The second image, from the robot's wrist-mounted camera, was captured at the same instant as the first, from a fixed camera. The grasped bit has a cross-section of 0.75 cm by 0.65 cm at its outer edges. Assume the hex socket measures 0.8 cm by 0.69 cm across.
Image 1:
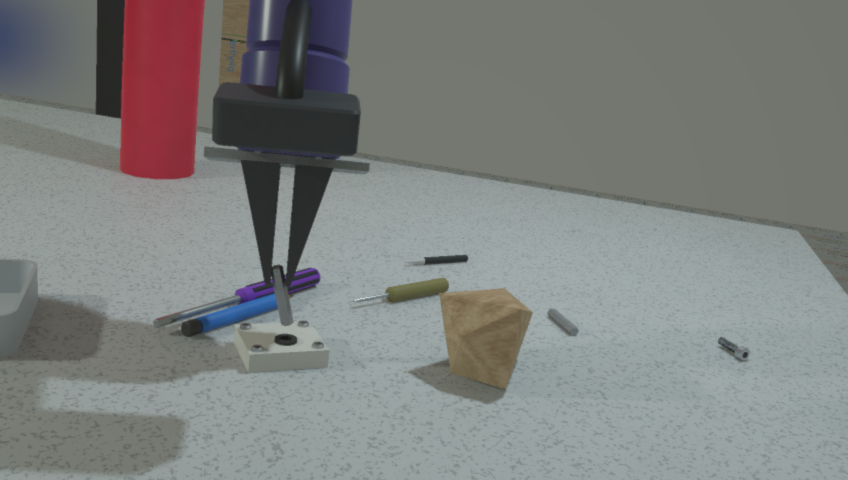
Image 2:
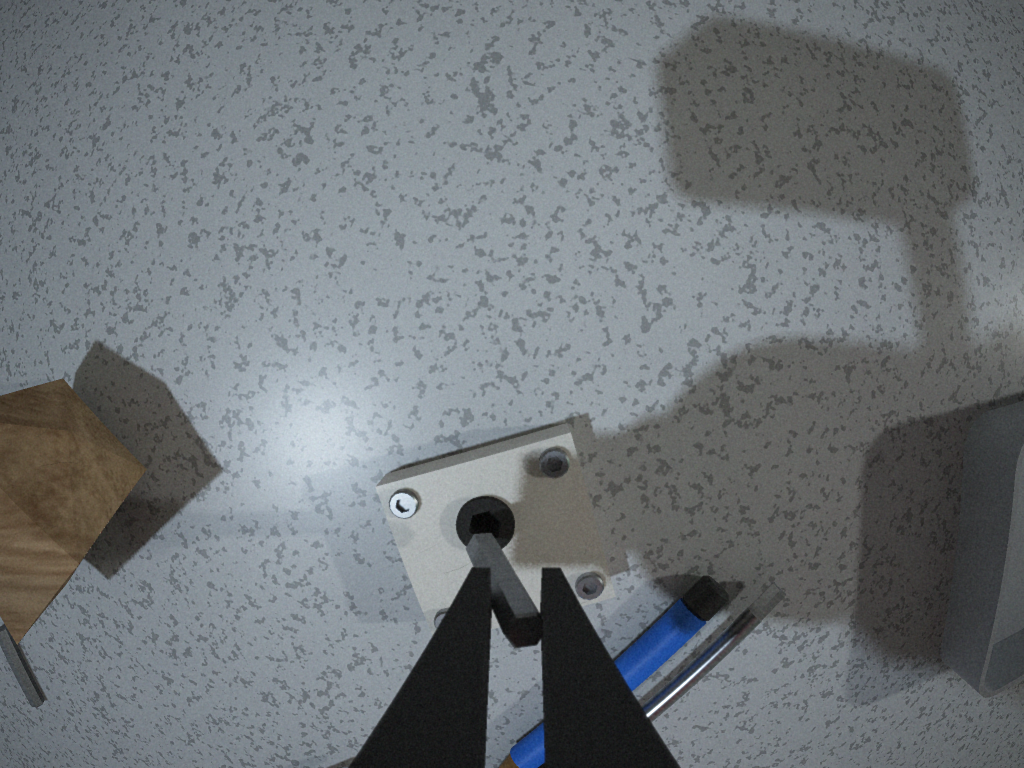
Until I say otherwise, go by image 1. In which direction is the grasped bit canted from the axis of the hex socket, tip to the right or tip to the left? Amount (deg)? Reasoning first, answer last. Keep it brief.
Tip at (287, 324)
30 mm back along its center line: (278, 276)
If it were straight, that would be at (291, 276)
The difference has a component of 13.0 px to the left
At about 1.75 px/mm, that's 13.0 / 1.75 = 7.4 mm
Its rear end leans asin(7.4 / 30) = 14° that way, so its tip points to the right
Answer: Right, 14°

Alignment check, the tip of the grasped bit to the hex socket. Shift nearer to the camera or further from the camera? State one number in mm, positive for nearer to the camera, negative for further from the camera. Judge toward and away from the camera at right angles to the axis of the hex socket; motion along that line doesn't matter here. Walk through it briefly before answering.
Image 1: tip at (287, 324), hex socket at (286, 338)
Image 2: tip at (482, 546), hex socket at (485, 526)
Let g be the gap along the axis, d the offset away from image 1's camera, and s the offset to the right in image 1
s ≈ 0.2 mm
In image 1 it looks 8.2 mm out along the axis: 0.92 g + 0.4 d = 8.2
In image 2 it looks 4.4 mm out along the axis: 0.37 g + 0.92 d + 0.15 s = 4.4
Solving: g = 8.3 mm, d = 1.4 mm
Answer: 1.4

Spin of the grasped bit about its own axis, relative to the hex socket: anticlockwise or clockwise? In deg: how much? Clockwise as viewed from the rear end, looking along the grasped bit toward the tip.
Clockwise, 17°
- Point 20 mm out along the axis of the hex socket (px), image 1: (288, 306)
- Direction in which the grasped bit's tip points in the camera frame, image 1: [0.13, 0.94, 0.30]
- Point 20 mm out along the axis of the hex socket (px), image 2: (479, 563)
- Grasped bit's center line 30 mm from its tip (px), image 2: (516, 613)
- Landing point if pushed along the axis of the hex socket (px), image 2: (484, 532)
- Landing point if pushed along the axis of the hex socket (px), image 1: (286, 337)
